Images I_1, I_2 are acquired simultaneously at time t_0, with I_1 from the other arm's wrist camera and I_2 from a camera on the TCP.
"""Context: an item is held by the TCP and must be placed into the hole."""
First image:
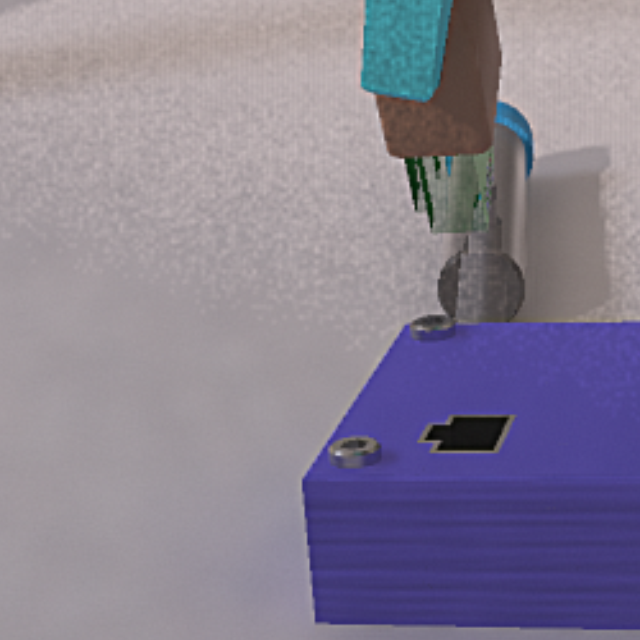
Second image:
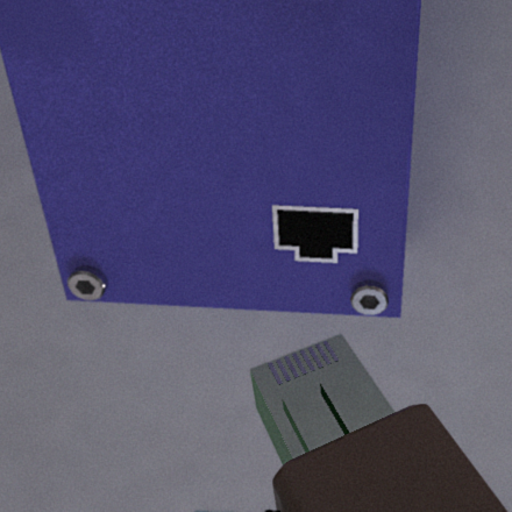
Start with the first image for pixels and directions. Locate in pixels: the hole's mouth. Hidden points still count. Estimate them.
(473, 433)

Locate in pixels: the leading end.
(463, 198)

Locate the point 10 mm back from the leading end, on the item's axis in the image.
(451, 137)

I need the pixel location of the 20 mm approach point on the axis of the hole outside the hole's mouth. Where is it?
(462, 278)

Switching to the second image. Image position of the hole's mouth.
(315, 229)

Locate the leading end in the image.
(298, 369)

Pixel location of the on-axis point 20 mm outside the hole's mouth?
(298, 315)

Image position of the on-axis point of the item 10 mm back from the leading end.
(333, 431)

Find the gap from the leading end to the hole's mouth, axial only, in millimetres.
30.3

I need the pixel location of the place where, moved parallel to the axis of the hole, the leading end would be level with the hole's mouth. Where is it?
(324, 224)

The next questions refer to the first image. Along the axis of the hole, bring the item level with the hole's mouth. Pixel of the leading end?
(480, 437)

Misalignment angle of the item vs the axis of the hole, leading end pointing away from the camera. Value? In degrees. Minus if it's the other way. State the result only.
30.0

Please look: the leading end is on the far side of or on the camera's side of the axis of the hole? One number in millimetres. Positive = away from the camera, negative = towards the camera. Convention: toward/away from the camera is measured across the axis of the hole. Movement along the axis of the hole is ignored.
-1.6

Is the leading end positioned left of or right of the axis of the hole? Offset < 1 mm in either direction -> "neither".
neither

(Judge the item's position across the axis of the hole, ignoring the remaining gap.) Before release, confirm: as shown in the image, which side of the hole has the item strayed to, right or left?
Right

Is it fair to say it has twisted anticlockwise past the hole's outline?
Yes

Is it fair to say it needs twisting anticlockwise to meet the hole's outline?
No

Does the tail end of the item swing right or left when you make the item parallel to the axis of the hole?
Right

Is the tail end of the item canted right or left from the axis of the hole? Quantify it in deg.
5.1 degrees left

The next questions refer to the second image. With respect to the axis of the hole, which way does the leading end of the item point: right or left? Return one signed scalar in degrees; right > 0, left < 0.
-29.7

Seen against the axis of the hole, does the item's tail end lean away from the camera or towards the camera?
Towards

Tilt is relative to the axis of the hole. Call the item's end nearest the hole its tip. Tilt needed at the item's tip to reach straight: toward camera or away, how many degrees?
Toward, 6.5°
